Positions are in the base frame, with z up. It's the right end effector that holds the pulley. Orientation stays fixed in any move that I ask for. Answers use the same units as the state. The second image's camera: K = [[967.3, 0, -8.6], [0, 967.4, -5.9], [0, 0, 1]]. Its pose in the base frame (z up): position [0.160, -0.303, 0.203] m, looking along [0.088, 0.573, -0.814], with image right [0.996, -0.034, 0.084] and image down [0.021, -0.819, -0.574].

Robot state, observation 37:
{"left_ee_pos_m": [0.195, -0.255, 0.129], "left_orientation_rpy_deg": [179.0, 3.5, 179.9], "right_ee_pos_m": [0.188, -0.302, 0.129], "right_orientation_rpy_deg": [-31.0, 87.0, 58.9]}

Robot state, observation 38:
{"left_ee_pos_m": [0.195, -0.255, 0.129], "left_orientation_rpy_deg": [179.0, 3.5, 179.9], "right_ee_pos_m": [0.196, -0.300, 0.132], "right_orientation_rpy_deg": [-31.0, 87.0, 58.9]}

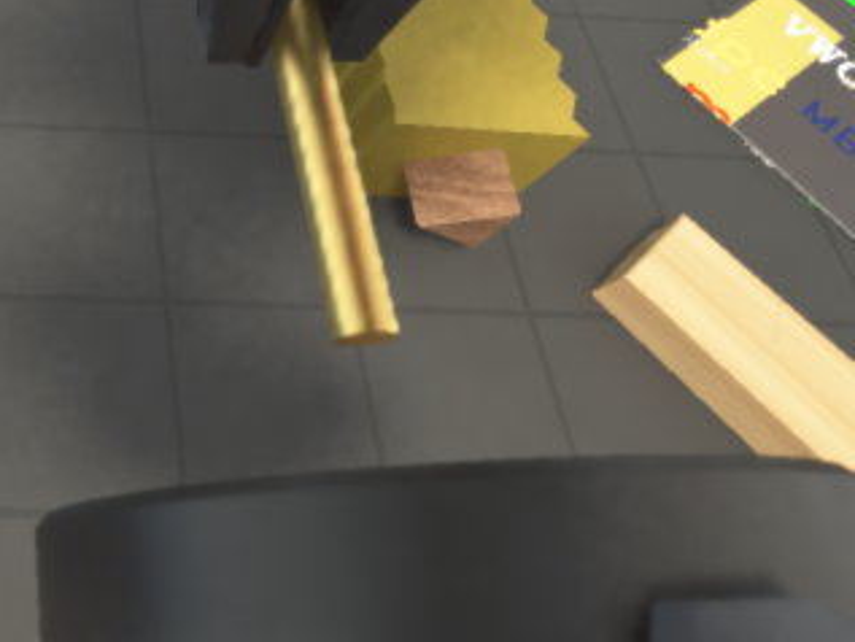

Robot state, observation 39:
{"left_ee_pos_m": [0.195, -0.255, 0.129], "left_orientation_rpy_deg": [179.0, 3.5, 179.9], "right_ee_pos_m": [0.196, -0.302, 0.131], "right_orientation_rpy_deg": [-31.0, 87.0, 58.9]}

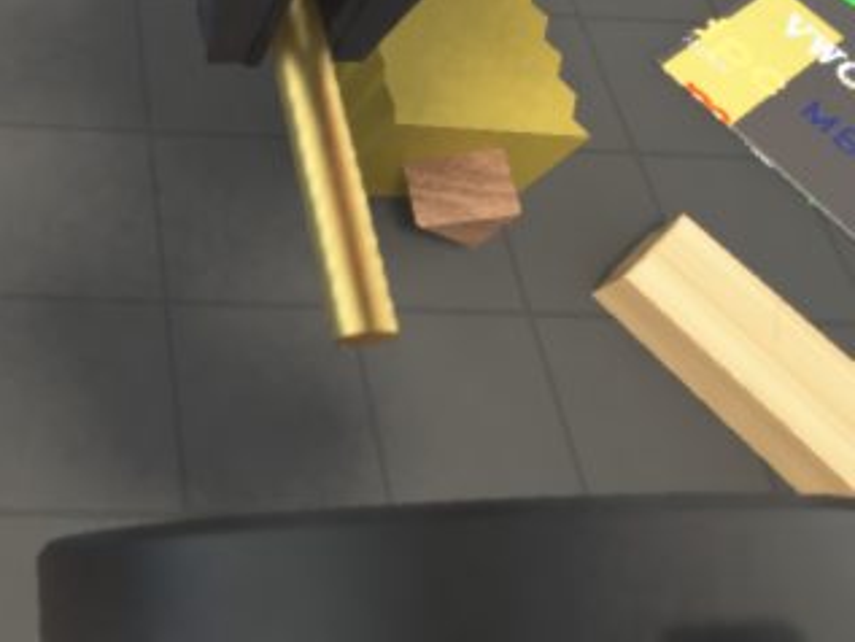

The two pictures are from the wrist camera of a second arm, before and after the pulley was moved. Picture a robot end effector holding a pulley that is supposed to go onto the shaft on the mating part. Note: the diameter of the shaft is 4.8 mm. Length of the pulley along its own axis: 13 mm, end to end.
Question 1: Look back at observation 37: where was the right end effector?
[0.188, -0.302, 0.129]
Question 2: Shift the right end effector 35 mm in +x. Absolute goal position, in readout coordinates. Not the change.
[0.231, -0.302, 0.131]
